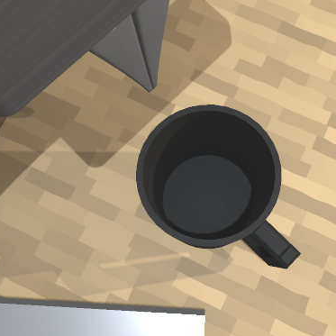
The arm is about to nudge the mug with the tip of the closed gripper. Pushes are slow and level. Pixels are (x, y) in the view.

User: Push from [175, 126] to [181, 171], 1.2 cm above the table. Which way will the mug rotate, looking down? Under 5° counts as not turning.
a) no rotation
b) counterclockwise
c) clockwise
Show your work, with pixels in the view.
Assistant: In the view, it goes mostly down.
The center of mass is at [214, 196]. Projected to the push's height, it's at [213, 202].
The push's line passes left of the center of mass.
Pushing down, left of the center of mass, turns it counterclockwise.
Answer: b
